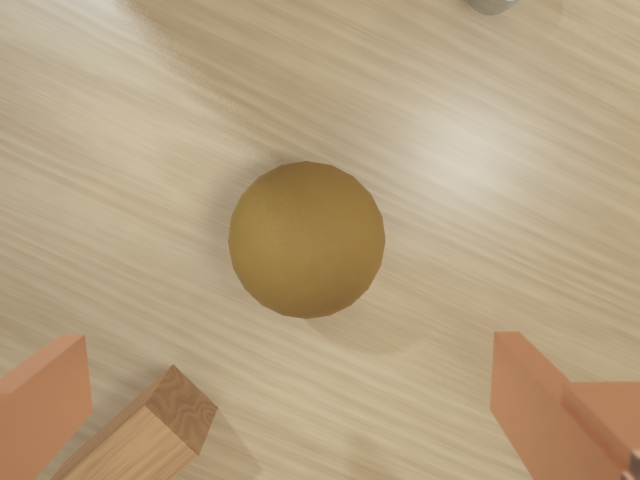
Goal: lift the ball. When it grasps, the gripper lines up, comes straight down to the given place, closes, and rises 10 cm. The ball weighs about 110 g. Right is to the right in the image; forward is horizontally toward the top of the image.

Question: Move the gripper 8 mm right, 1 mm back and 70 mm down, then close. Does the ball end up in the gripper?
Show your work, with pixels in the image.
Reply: Open fingertips: [187, 297] and [453, 294]
Their height above the table: 59 mm
Way in: clear.
The fingers overlap it by 9 mm from their tips.
They meet a corner or a slope.
That's too steep for friction to hold.
Answer: No.
